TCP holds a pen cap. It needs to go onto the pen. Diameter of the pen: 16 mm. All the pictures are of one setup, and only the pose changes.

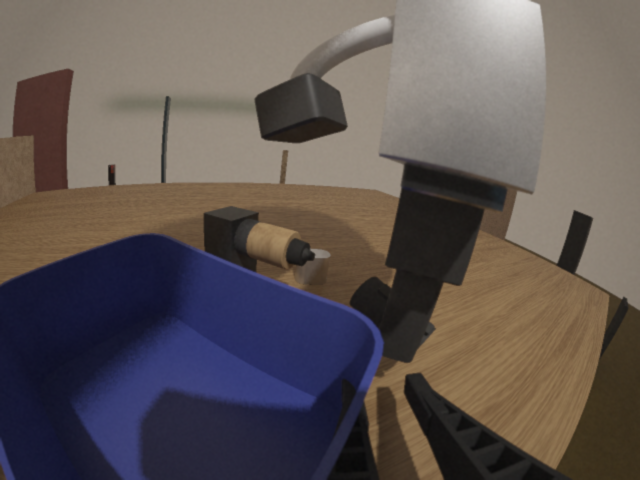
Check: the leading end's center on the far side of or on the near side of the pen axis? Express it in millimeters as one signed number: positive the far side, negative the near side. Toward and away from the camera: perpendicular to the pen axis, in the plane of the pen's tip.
+2.3
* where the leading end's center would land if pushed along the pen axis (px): [309, 274]

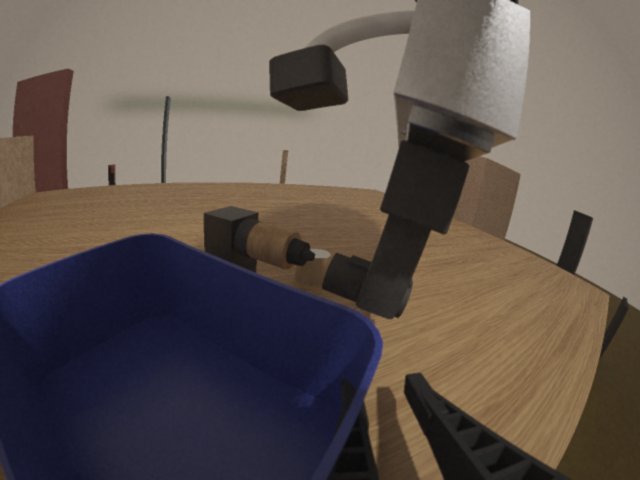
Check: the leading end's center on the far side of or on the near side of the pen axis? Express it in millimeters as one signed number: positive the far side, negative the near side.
-5.4
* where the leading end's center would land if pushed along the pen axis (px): [307, 264]

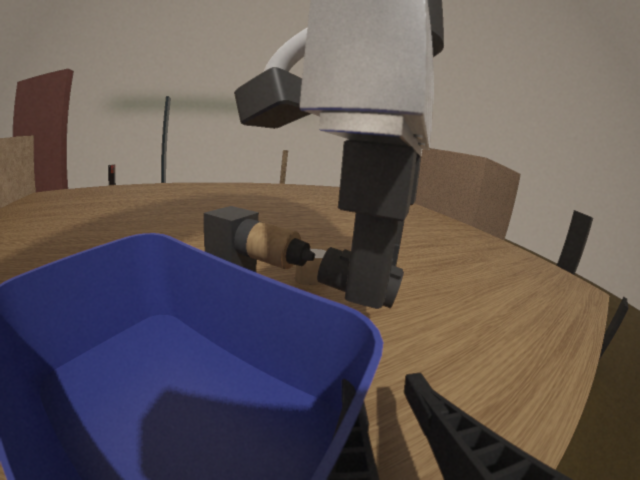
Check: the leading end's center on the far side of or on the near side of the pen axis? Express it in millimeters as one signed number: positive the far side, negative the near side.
+1.1
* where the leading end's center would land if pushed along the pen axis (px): [313, 261]

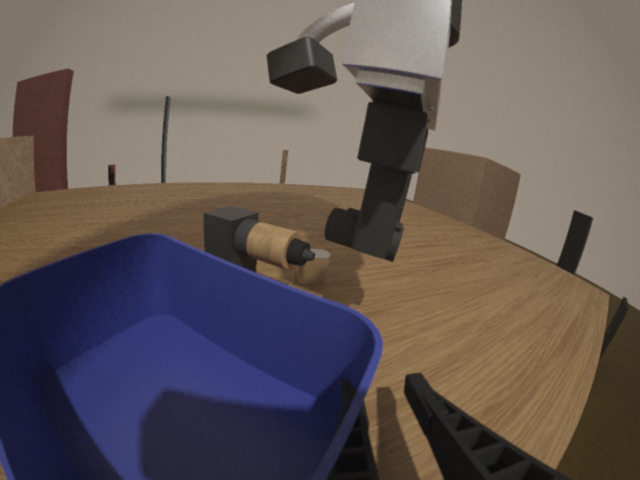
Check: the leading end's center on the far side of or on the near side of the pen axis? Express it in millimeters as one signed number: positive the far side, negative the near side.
+13.1
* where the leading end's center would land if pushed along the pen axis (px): [330, 223]

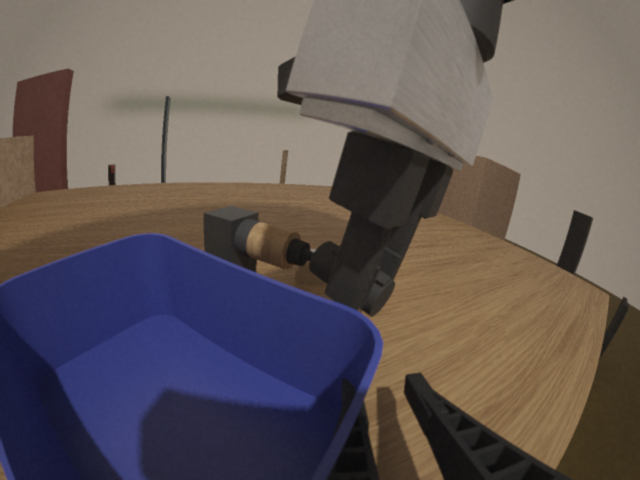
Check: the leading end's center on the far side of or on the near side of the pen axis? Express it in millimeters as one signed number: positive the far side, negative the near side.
+1.6
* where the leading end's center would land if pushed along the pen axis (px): [315, 255]

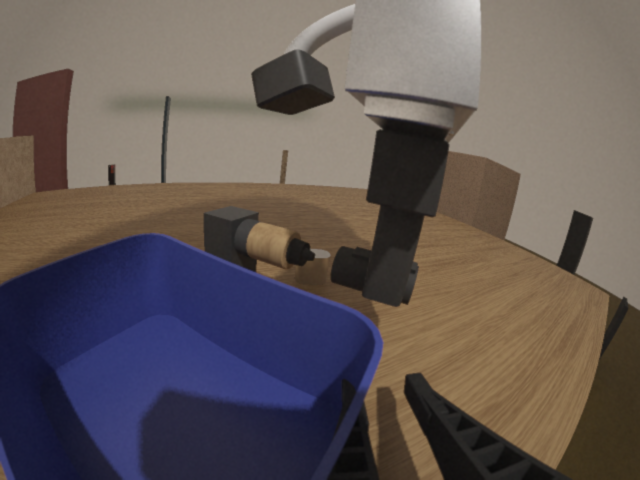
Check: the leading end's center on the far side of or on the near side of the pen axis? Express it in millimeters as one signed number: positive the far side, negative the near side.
0.0
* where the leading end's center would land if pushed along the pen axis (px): [313, 257]

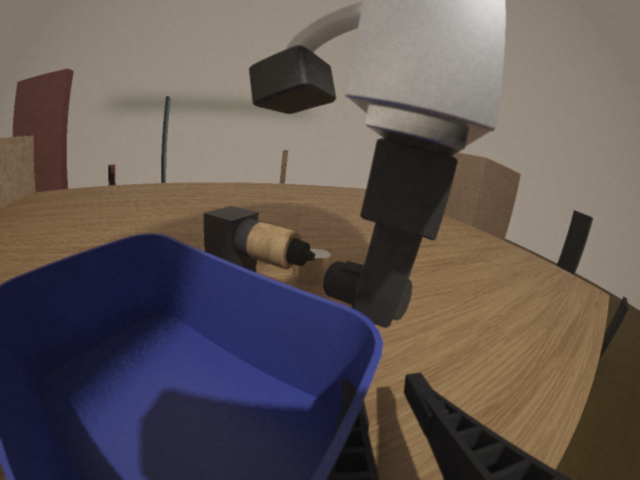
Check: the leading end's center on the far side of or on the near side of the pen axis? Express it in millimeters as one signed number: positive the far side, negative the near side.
+5.3
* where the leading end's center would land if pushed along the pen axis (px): [312, 271]

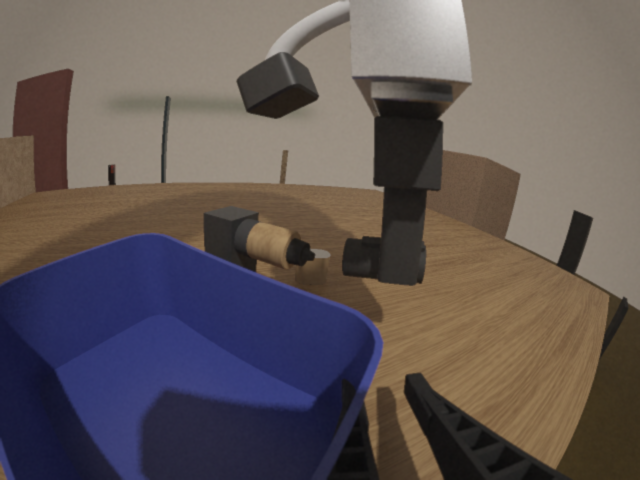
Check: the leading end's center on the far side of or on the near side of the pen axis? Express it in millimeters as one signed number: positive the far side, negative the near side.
+1.9
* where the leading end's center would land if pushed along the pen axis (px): [317, 248]
